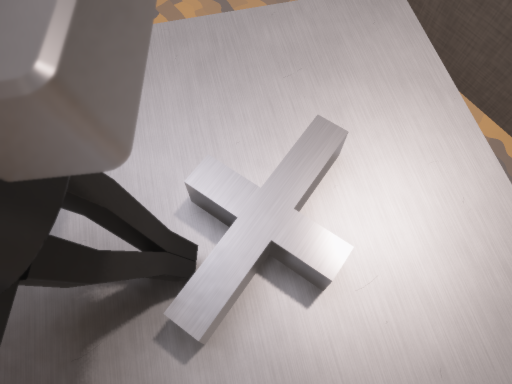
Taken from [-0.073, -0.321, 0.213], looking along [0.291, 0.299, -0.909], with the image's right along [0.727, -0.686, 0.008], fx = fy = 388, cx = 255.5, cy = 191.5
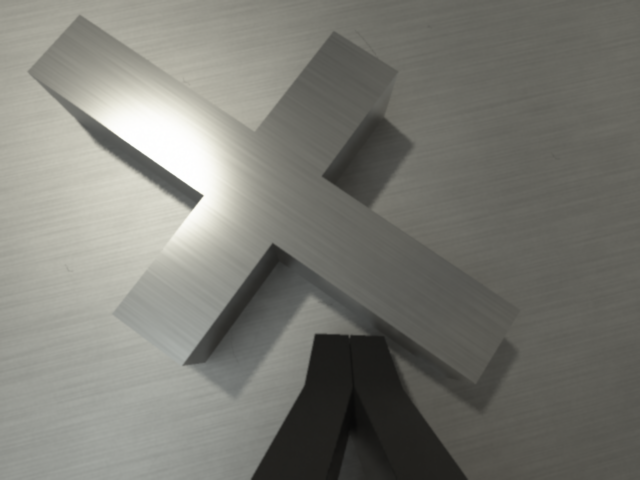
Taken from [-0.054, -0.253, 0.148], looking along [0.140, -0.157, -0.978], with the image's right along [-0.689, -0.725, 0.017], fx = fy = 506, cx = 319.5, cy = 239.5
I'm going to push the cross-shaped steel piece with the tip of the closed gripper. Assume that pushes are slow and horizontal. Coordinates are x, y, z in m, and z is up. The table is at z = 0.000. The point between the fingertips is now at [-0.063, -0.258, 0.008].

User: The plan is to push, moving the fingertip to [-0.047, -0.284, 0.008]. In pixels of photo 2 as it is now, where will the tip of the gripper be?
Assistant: [372, 250]

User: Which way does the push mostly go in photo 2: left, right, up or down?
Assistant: up

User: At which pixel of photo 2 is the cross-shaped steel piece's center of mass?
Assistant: [267, 201]

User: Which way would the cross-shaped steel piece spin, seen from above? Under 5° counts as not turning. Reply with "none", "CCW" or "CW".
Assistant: CCW
